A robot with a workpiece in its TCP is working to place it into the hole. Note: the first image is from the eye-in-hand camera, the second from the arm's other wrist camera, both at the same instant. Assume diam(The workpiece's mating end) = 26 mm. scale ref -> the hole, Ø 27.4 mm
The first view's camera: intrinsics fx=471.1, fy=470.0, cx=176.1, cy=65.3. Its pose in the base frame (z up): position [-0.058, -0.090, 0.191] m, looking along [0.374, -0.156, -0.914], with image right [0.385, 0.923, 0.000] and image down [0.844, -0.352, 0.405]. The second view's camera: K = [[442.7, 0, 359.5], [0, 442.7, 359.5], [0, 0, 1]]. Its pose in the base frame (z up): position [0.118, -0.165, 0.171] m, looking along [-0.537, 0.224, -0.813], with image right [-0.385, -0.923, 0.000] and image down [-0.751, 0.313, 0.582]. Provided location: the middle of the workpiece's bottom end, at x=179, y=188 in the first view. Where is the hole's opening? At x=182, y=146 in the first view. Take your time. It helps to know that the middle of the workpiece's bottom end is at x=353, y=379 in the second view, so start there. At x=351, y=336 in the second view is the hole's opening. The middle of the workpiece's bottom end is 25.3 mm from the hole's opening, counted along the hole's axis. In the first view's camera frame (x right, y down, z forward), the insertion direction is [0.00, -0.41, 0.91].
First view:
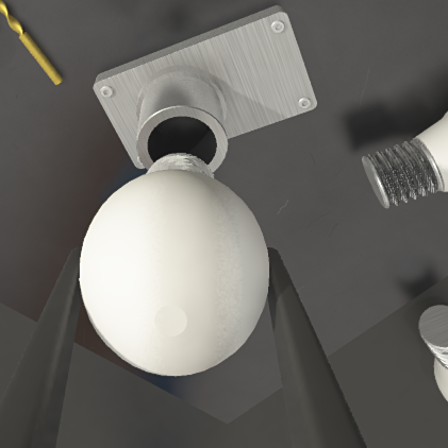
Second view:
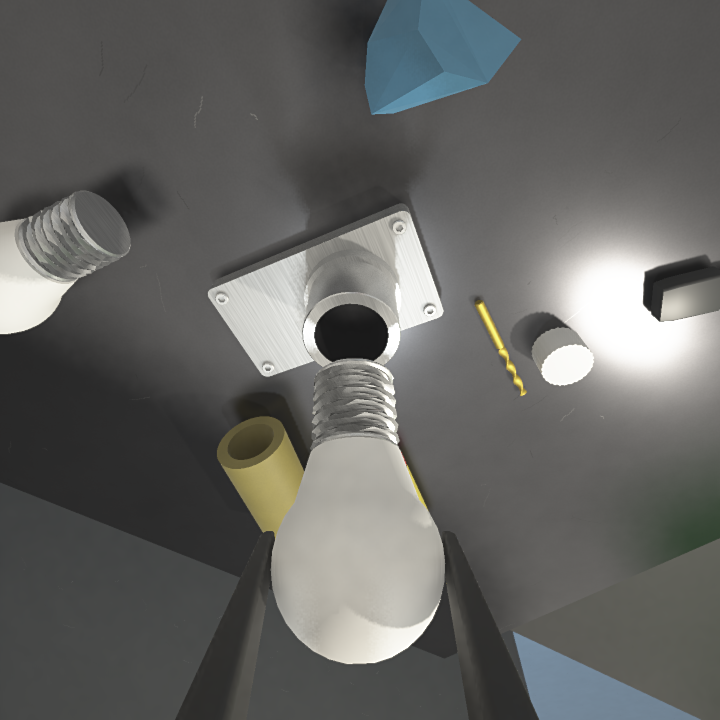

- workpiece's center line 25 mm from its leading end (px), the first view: x=177, y=216
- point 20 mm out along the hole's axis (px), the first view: x=182, y=178
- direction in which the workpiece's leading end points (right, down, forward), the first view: [0.03, -0.07, 1.00]
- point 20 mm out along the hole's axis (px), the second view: x=350, y=369
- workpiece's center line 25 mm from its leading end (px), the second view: x=355, y=452
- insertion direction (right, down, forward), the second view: [0.00, -0.58, 0.81]
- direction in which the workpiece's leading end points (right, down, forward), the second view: [-0.03, -0.82, 0.57]
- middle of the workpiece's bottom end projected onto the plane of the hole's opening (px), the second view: x=354, y=336
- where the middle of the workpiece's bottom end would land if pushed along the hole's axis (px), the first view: x=179, y=146

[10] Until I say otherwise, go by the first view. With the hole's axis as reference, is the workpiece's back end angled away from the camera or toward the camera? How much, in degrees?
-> toward, 20 degrees

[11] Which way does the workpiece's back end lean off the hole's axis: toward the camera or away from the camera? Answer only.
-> toward

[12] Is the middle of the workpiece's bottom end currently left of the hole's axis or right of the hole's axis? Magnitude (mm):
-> left, 1.1 mm

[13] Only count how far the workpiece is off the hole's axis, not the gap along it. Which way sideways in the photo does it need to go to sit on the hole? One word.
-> right

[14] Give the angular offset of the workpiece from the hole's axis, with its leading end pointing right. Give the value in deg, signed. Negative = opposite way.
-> 1

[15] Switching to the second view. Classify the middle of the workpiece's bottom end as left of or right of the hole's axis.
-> right

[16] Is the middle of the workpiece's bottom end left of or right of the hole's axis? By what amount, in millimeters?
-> right, 1.1 mm
